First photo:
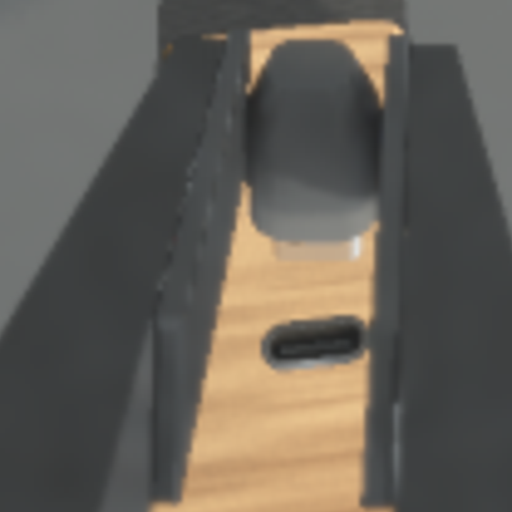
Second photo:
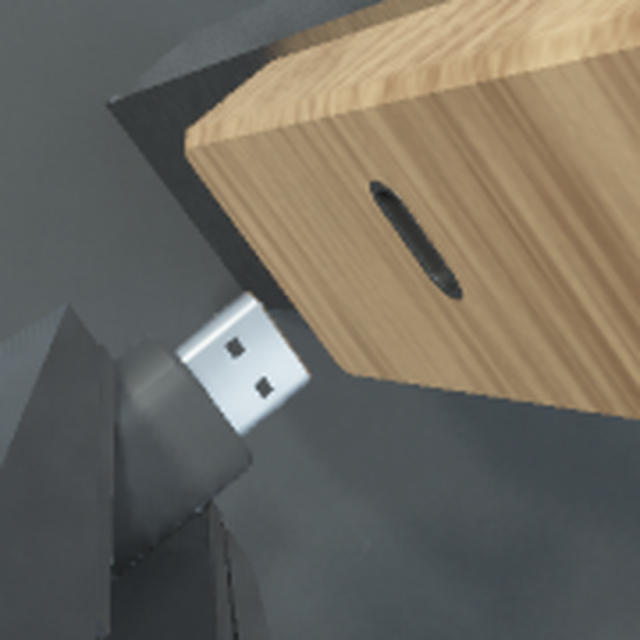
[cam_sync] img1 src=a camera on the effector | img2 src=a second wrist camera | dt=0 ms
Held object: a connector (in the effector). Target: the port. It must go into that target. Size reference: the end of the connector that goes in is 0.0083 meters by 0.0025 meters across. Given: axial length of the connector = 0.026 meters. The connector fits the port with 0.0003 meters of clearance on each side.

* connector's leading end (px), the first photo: [316, 250]
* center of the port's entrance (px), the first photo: [316, 342]
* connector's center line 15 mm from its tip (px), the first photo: [313, 146]
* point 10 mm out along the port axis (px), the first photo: [314, 287]
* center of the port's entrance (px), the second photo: [416, 240]
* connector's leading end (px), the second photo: [280, 334]
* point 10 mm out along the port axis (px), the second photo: [308, 331]
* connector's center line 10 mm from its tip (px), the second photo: [169, 424]
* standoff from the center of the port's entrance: 11.0 mm
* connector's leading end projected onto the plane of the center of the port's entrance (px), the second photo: [396, 236]
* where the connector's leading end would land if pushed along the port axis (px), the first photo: [318, 311]

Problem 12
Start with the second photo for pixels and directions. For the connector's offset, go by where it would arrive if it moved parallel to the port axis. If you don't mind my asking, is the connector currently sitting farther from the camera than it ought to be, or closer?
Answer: farther

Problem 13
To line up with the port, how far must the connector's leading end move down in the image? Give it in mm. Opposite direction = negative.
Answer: 1.1

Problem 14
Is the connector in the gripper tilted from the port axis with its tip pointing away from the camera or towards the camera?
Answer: towards

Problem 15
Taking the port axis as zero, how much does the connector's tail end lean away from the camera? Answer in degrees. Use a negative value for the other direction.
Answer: 4
